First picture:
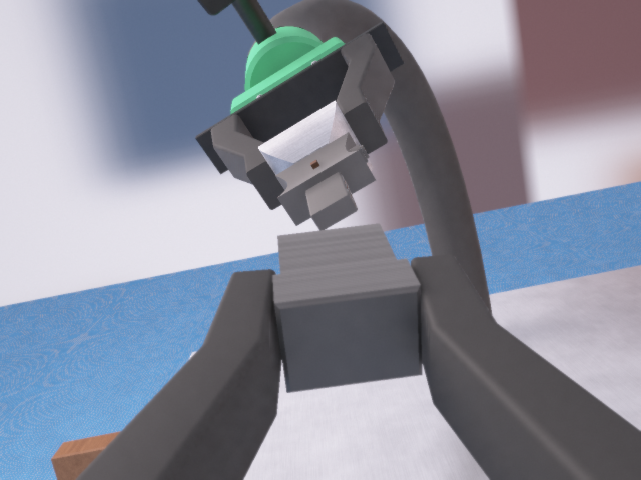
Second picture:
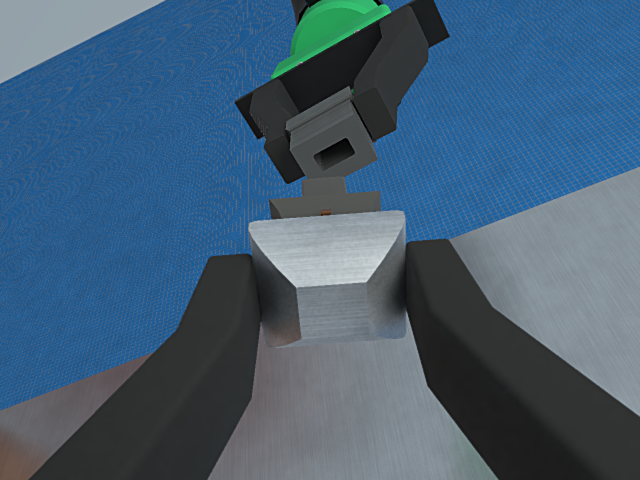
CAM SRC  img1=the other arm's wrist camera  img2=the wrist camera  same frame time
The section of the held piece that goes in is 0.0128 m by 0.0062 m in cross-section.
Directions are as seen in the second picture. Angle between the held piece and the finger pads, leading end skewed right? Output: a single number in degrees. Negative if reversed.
0
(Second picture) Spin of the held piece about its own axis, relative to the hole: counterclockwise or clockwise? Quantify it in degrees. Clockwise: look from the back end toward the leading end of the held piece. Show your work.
Across its leading end, its midline runs from (303, 188) to (344, 185)
Matched to the hole, that would run from (306, 196) to (341, 177)
So it's rolled about 25° clockwise
Answer: Clockwise, 25 degrees
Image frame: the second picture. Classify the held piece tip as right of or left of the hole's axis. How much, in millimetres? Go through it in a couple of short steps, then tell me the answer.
Leading end at (323, 186), hole at (334, 154)
Gap along the axis ≈ 28.1 mm
Pushed straight in, it lands at (321, 156)
Its miss has a component of 12.6 px left
Scale that way ≈ 2.92 px/mm
Offset = 12.6 / 2.92 = 4.3 mm
Answer: Left, 4.3 mm
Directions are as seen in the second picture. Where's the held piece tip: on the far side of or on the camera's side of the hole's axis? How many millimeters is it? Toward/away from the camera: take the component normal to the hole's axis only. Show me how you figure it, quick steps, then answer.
The second picture: leading end at (323, 186), hole at (334, 154)
The first picture: leading end at (334, 213), hole at (331, 262)
Let g be the gap along the axis, d the offset away from the second picture's camera, and s the offset to the right in the second picture
s ≈ -4.3 mm
In the second picture it looks 9.1 mm out along the axis: 0.32 g + 0.95 d + 0.03 s = 9.1
In the first picture it looks 13.6 mm out along the axis: 0.46 g - 0.86 d - 0.23 s = 13.6
Solving: g = 28.0 mm, d = 0.3 mm
Answer: Far side, 0.3 mm
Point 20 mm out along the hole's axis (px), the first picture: (323, 230)
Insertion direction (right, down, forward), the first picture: [0.10, 0.41, -0.91]
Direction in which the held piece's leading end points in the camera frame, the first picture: [0.10, 0.41, -0.91]
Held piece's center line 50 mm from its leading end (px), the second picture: (329, 266)
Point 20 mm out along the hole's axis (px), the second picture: (336, 174)
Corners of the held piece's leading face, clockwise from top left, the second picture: (303, 179), (343, 176), (344, 194), (304, 197)
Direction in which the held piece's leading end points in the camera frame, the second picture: [-0.02, -0.44, 0.90]
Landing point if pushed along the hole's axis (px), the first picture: (347, 255)
